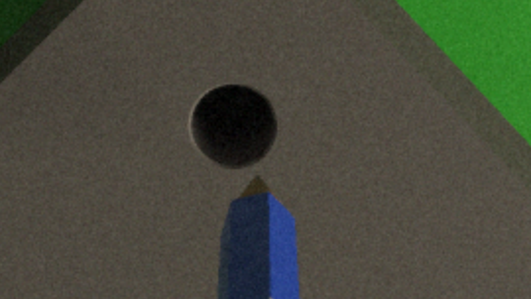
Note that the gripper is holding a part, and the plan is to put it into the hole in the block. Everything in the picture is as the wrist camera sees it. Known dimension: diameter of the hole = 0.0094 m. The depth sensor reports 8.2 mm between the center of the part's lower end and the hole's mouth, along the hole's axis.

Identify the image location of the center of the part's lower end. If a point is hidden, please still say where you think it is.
[257, 178]
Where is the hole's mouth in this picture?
[232, 126]
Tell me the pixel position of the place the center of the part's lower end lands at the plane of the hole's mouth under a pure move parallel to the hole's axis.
[257, 157]
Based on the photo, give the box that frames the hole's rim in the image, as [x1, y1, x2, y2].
[191, 85, 274, 166]
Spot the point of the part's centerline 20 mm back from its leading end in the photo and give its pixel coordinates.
[257, 238]
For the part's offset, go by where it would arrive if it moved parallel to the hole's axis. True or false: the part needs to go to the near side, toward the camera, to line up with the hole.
True
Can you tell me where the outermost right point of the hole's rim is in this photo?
[274, 127]
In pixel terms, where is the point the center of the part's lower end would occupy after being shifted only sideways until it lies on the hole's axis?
[231, 146]
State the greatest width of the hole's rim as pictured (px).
83
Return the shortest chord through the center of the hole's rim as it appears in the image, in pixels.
81
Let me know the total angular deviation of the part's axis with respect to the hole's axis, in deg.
0
